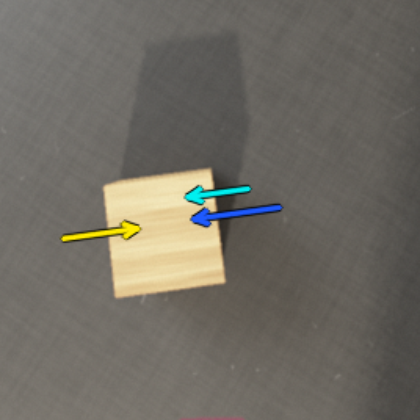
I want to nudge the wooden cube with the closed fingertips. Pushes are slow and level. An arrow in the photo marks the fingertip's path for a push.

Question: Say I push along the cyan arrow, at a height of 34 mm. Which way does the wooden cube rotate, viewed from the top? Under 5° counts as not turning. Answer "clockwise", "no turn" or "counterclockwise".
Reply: counterclockwise
